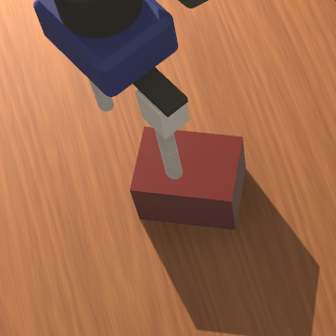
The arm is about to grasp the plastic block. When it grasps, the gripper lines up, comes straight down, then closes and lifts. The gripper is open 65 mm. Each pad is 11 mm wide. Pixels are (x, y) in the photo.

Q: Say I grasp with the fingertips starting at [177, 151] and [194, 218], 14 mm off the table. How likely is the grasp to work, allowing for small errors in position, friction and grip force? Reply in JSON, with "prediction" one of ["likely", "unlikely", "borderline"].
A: {"prediction": "borderline"}
